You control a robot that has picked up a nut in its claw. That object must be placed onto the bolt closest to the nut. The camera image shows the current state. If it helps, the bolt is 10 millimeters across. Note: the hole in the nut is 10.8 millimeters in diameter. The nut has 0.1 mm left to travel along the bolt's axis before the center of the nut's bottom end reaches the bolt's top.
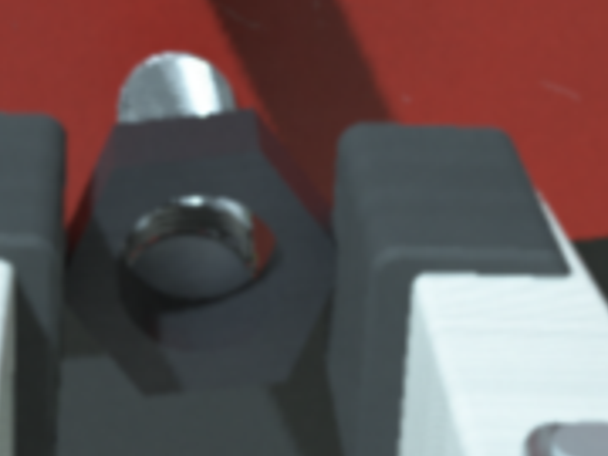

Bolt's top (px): (187, 297)
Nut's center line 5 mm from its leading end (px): (199, 254)

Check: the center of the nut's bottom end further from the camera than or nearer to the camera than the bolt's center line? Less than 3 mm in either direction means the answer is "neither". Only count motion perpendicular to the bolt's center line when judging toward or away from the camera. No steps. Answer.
Nearer

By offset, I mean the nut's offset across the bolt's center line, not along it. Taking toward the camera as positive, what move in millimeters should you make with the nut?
-5 mm
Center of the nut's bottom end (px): (196, 224)
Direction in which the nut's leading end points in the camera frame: [0.01, -0.33, 0.94]
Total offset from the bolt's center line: 5 mm
